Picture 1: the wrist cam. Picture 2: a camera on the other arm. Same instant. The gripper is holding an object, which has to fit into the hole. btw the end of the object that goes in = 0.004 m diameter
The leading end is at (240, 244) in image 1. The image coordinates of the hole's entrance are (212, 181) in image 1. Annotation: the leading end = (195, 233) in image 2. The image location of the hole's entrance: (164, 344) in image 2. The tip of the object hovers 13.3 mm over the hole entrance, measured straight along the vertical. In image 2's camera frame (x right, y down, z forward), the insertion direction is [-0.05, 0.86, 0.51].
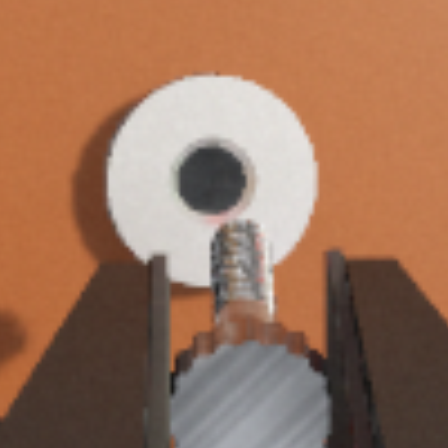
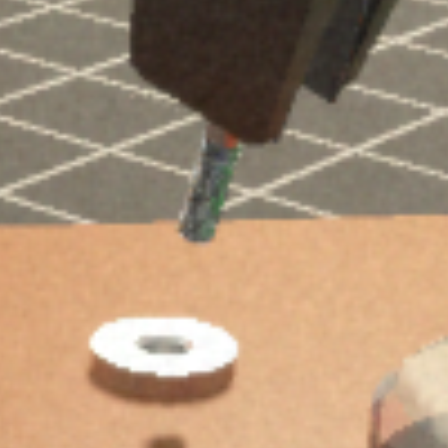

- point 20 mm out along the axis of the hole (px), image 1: (265, 200)
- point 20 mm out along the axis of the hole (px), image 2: (174, 161)
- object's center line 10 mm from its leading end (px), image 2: (218, 155)
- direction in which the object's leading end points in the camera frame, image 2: [-0.22, 0.65, 0.73]
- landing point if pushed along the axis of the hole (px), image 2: (188, 354)
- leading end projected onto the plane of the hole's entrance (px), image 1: (207, 228)

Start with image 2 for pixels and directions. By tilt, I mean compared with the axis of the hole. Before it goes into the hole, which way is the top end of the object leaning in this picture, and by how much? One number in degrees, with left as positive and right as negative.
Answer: -11°

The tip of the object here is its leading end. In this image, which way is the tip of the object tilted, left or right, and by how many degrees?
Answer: Left, 11 degrees

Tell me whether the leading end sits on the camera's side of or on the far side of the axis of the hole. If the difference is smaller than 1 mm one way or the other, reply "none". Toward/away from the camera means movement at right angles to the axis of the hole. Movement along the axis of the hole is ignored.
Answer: camera's side

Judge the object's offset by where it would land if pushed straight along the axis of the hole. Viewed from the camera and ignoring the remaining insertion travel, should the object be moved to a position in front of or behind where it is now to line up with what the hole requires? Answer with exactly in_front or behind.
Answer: behind

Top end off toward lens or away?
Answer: toward

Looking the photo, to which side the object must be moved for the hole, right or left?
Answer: Left

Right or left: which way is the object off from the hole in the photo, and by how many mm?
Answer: Right, 3 mm

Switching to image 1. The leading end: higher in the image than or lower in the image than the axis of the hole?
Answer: lower

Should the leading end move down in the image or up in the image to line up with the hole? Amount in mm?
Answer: up, 3 mm
